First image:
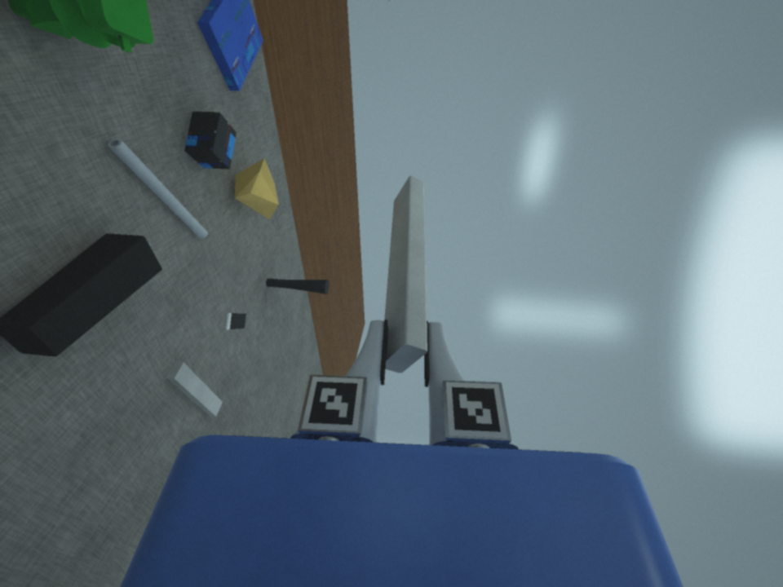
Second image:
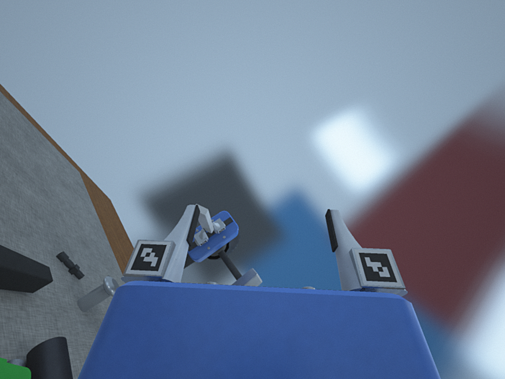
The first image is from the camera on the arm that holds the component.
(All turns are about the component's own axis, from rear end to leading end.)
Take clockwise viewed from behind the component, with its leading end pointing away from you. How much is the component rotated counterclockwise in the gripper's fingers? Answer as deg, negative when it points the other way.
-28.5
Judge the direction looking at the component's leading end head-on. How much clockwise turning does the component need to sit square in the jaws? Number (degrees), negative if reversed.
28.5
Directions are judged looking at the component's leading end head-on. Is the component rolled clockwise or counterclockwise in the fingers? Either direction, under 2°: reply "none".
Counterclockwise
